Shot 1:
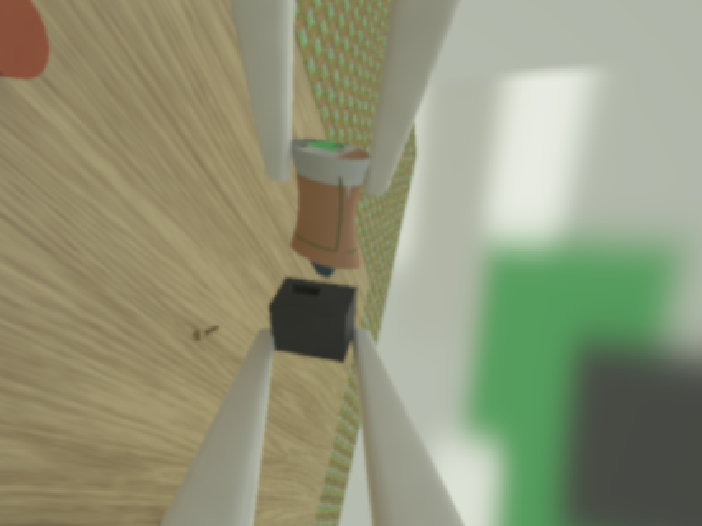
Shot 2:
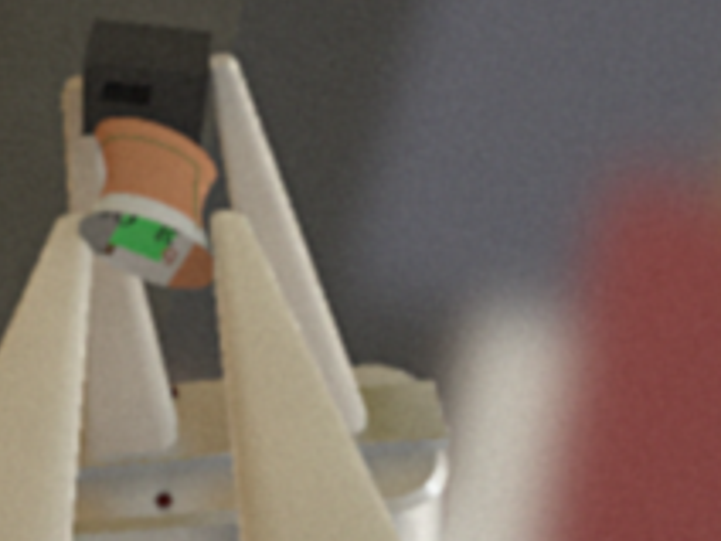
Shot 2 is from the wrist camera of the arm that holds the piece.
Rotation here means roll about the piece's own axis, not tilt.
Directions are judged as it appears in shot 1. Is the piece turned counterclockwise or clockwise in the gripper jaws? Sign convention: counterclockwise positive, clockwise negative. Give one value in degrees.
-27
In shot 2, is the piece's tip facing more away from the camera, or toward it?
away
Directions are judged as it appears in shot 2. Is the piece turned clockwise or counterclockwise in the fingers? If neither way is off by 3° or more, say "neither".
clockwise
